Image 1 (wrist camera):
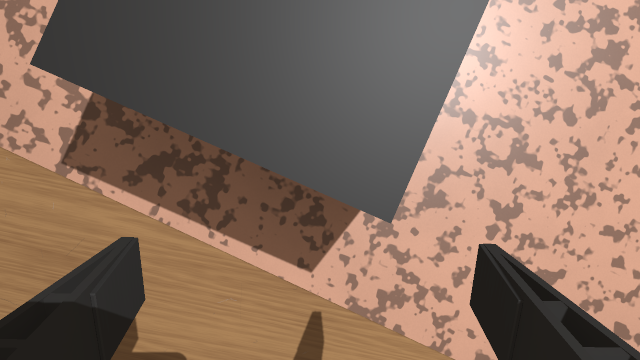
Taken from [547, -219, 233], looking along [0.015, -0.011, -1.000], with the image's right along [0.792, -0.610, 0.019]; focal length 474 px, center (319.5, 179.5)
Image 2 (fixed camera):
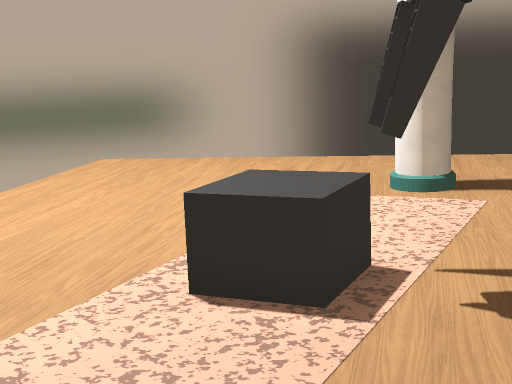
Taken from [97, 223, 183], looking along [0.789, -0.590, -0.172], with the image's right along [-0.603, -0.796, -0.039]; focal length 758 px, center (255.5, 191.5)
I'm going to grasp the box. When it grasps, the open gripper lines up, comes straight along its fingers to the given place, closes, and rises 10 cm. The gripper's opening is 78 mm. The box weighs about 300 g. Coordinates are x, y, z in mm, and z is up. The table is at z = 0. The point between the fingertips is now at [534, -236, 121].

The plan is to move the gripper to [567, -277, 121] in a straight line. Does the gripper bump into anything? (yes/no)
no
